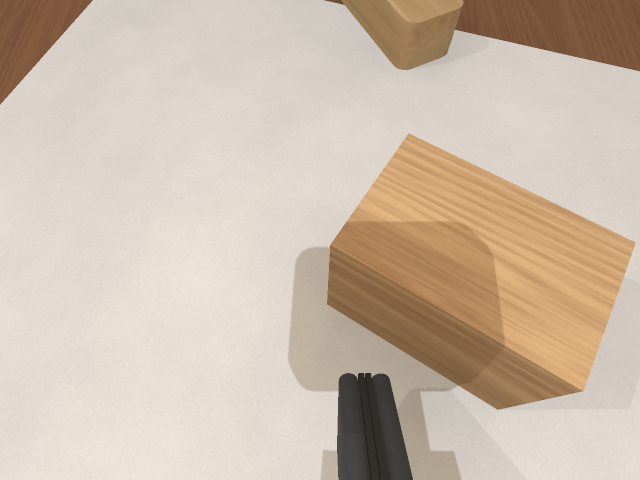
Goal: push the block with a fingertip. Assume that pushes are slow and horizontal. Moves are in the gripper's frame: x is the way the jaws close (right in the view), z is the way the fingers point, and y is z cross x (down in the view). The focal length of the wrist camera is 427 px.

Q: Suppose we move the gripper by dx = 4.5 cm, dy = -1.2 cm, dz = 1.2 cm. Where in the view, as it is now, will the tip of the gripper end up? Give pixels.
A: (541, 341)

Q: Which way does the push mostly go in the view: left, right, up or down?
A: right

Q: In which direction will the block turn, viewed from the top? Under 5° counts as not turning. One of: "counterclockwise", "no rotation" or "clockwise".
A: counterclockwise
